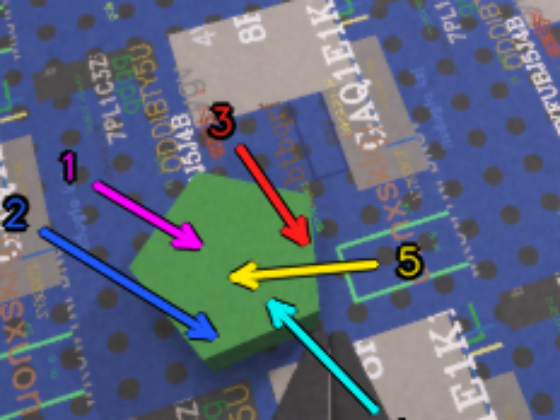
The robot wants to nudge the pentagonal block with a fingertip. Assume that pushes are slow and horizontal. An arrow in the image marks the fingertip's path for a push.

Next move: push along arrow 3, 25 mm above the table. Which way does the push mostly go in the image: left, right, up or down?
down

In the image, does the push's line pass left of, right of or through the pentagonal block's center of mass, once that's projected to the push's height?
Right of it

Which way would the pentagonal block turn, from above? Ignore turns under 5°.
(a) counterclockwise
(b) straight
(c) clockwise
c
